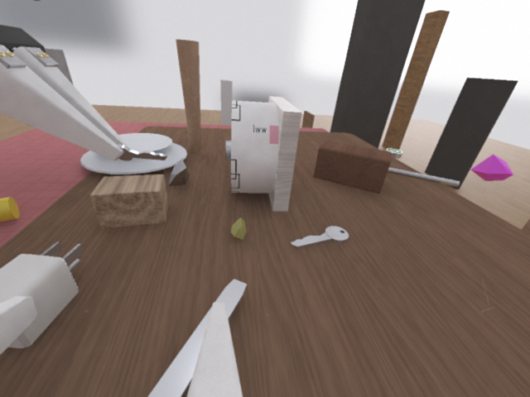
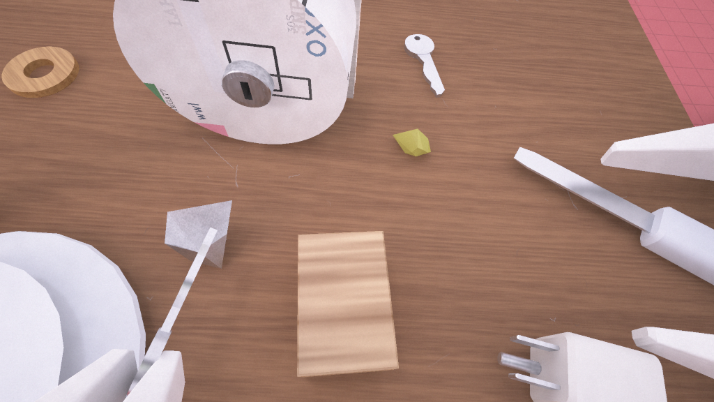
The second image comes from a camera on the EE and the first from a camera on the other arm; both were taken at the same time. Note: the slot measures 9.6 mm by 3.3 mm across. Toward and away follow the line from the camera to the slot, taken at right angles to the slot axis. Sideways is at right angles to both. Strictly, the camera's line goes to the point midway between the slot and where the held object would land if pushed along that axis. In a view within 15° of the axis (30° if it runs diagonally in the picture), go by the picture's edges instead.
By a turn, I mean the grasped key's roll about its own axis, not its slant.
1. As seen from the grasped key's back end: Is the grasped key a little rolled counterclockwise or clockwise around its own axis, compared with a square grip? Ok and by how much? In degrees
24° clockwise

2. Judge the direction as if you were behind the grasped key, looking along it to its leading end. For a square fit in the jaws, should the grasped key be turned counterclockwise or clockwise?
Counterclockwise

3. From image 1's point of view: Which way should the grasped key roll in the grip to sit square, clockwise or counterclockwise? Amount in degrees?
24° clockwise

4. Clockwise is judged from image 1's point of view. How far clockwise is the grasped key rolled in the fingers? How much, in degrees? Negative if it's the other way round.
-24
